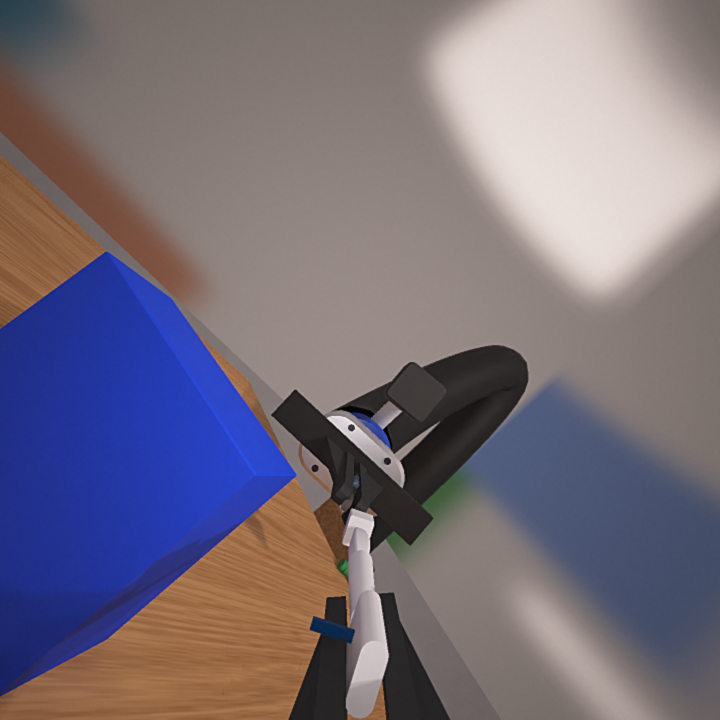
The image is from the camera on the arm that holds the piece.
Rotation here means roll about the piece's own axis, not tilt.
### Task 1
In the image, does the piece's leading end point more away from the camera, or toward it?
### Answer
Away
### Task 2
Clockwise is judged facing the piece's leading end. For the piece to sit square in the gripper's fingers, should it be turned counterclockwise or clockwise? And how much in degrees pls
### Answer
Clockwise, 21°
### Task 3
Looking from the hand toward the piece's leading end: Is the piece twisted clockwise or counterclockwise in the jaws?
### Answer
Clockwise
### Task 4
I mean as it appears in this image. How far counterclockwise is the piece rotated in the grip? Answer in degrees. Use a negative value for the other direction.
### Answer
-21
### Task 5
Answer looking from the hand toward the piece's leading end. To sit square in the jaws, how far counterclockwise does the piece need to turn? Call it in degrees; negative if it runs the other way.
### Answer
21
